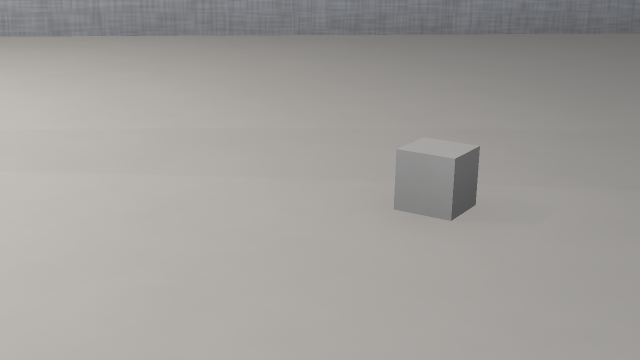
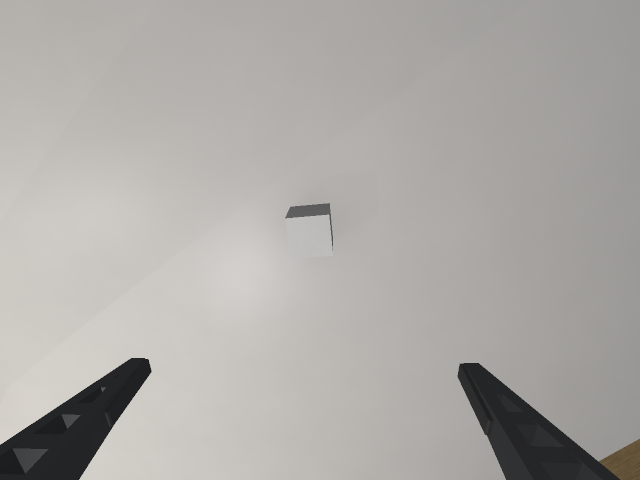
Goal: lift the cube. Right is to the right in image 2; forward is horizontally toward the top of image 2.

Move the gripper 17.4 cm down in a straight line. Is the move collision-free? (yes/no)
no
